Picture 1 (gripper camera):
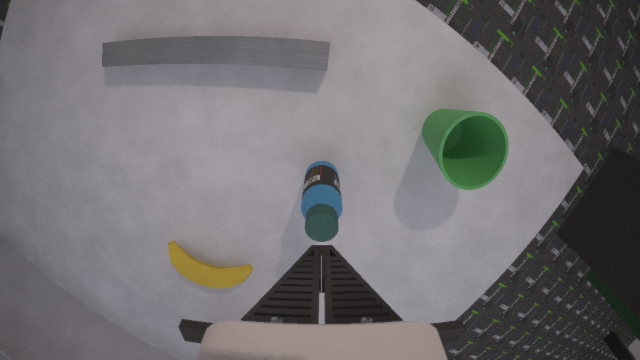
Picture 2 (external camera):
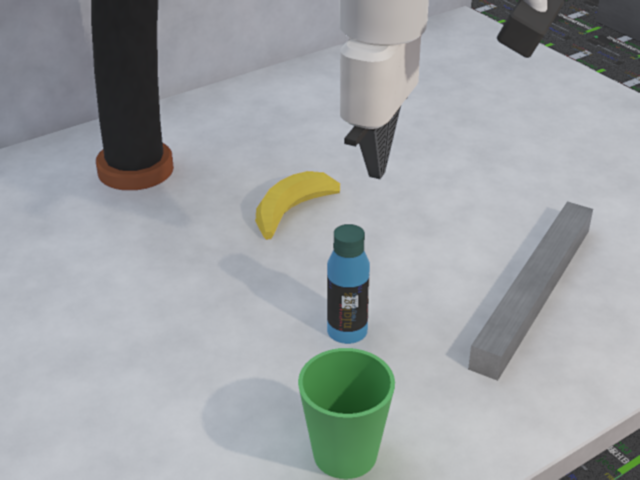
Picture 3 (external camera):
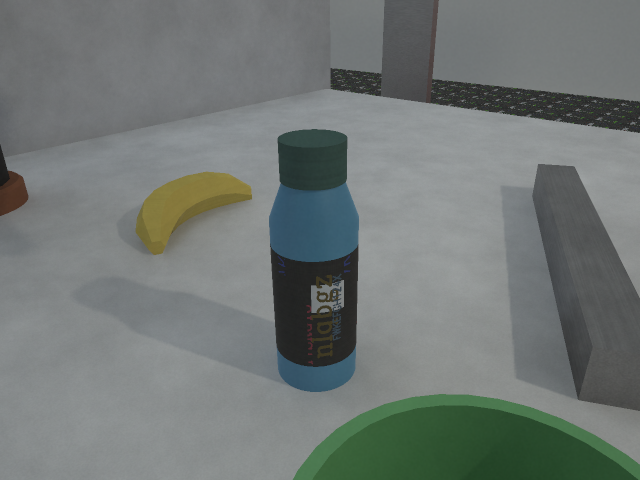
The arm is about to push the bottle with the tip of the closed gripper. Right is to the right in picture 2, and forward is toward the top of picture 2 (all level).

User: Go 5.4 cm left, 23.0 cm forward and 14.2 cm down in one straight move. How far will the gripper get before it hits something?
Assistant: All the way
